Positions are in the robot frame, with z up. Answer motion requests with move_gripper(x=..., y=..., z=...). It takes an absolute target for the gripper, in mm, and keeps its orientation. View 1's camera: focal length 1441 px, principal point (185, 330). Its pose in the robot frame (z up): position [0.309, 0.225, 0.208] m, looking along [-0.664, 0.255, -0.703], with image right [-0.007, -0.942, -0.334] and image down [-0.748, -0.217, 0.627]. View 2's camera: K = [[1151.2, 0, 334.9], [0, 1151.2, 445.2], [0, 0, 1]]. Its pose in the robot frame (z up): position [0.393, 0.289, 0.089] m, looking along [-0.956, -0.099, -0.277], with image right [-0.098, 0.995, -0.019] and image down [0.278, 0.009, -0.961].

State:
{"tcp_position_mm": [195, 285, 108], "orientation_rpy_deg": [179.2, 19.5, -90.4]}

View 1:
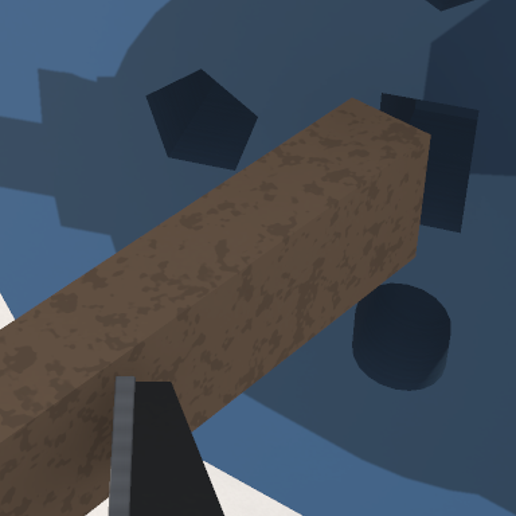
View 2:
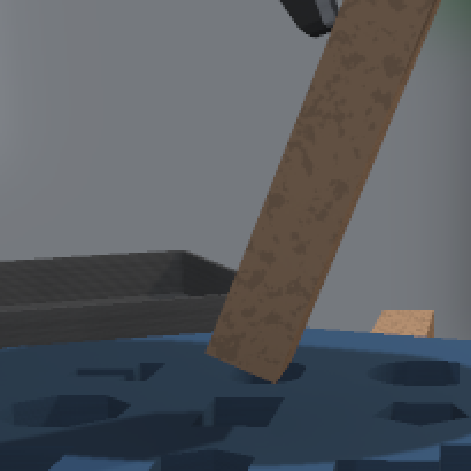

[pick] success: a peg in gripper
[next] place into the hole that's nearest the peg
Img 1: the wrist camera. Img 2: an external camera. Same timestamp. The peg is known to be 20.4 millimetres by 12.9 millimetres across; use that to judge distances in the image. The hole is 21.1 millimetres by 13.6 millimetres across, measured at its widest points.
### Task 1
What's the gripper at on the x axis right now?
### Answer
195
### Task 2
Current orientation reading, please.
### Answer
[179.2, 19.5, -90.4]
